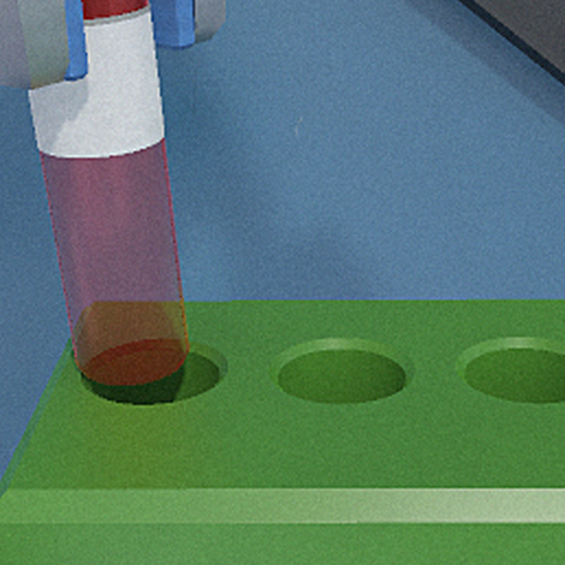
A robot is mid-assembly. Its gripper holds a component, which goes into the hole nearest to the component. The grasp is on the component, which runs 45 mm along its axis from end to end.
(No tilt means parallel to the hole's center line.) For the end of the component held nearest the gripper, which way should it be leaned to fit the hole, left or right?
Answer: right
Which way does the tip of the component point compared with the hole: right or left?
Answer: Right
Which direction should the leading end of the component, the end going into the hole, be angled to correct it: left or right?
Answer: left
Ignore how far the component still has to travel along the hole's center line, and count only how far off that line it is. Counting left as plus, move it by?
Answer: -2.0 mm
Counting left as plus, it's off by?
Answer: 2.0 mm
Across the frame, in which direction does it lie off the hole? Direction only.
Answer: left
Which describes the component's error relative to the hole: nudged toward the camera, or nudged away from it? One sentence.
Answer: It's nudged away from the camera.
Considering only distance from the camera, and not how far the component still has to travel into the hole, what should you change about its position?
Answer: Move it closer to the camera
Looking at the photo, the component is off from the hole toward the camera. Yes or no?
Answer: No
